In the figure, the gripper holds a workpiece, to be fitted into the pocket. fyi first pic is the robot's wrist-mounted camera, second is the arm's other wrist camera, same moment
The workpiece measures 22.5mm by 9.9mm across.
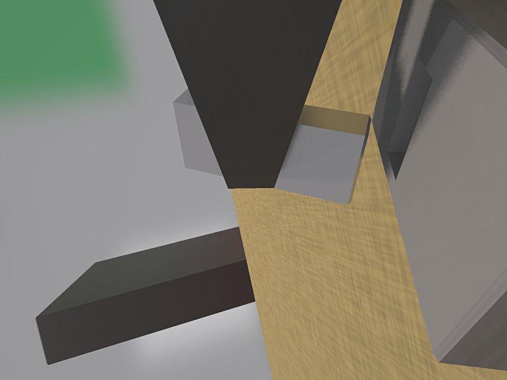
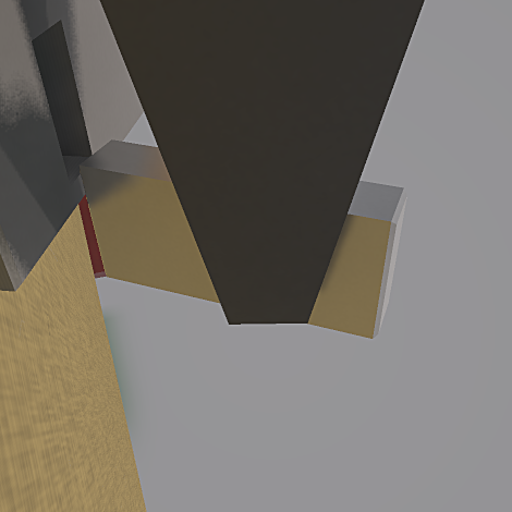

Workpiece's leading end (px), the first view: [360, 162]
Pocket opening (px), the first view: [406, 121]
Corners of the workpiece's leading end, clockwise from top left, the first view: [371, 119], [368, 137], [351, 201], [355, 182]
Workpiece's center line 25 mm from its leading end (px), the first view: [270, 144]
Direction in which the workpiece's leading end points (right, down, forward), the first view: [0.94, 0.22, -0.25]
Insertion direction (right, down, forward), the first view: [0.99, 0.08, -0.09]
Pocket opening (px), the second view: [66, 106]
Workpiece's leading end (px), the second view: [105, 210]
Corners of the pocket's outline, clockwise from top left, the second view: [31, 40], [61, 19], [92, 157], [70, 186]
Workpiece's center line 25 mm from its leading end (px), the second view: [234, 236]
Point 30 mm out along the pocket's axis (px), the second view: [241, 114]
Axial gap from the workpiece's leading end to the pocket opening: 5.6 mm
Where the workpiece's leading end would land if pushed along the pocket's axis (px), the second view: [75, 208]
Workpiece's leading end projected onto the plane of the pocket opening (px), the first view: [382, 164]

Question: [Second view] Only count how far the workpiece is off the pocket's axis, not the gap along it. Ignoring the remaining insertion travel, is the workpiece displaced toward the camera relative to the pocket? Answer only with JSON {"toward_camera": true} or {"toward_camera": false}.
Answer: {"toward_camera": false}

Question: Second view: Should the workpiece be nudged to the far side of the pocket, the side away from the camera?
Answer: No

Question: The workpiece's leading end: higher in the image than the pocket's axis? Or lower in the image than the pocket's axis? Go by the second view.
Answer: Lower

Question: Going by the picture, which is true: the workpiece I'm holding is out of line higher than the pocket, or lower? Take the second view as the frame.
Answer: lower

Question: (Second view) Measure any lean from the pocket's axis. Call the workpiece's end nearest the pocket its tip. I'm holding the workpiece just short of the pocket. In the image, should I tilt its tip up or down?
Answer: Down

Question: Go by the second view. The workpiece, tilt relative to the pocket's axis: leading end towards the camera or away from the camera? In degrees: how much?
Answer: 11° away

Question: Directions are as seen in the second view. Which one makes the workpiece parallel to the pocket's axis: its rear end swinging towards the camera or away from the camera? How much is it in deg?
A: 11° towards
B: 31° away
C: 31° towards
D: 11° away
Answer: D
